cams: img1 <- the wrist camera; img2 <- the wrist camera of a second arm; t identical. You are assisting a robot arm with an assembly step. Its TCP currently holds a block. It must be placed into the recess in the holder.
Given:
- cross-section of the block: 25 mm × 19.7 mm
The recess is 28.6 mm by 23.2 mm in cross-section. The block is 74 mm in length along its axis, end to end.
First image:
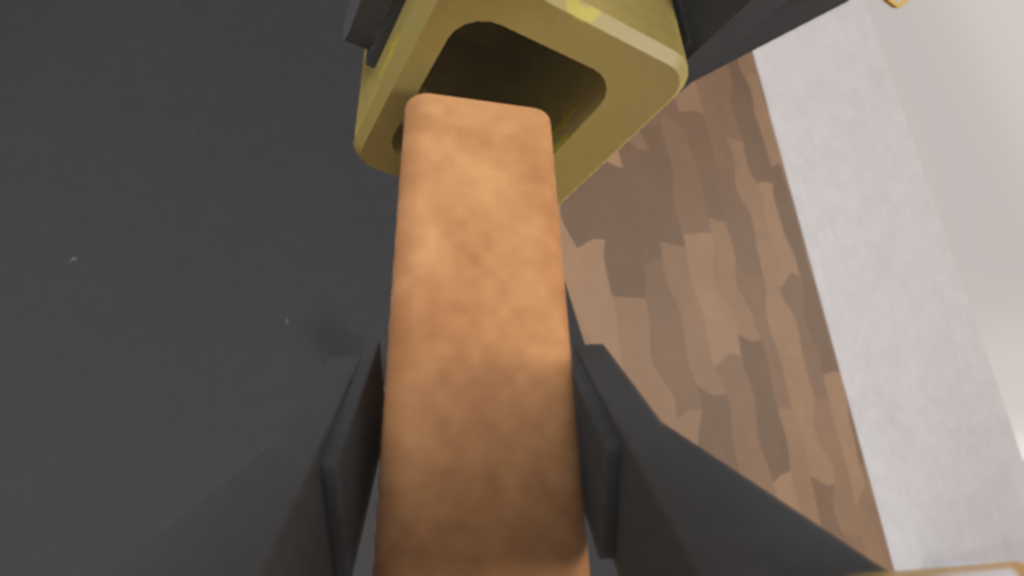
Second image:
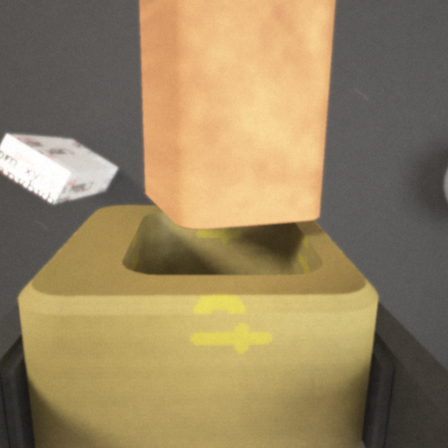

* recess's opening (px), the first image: x=494, y=120
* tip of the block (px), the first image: x=468, y=161
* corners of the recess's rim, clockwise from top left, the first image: x=465, y=7, x=621, y=82, x=513, y=196, x=382, y=154
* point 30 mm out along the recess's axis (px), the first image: x=499, y=309
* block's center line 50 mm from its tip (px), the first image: x=468, y=522
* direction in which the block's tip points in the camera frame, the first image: [-0.03, -0.88, 0.47]
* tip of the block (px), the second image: x=224, y=204
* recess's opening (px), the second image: x=220, y=236
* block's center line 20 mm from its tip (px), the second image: x=227, y=59
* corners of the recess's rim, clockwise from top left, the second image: x=146, y=210, x=287, y=211, x=332, y=274, x=114, y=275
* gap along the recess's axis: 3.0 mm
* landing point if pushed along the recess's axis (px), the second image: x=224, y=223
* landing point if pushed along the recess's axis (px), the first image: x=468, y=146
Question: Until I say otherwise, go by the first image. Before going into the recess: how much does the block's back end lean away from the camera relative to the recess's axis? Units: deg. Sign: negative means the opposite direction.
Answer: 0
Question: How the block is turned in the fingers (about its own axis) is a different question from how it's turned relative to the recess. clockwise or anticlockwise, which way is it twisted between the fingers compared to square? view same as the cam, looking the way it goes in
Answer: clockwise
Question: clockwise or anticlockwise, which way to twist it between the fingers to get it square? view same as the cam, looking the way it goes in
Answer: anticlockwise
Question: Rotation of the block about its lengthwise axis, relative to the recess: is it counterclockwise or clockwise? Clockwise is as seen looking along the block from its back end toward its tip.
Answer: counterclockwise
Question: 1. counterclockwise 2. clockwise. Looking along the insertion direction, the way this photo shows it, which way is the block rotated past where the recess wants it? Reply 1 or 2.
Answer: 1
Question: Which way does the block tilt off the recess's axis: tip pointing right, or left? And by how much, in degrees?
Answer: 0°
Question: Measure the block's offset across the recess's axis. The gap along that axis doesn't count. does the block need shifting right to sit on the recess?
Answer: yes
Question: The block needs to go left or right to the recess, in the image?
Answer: Right
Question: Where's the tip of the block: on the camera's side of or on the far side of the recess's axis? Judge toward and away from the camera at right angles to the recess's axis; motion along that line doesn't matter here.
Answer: far side
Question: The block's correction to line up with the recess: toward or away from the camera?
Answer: Toward
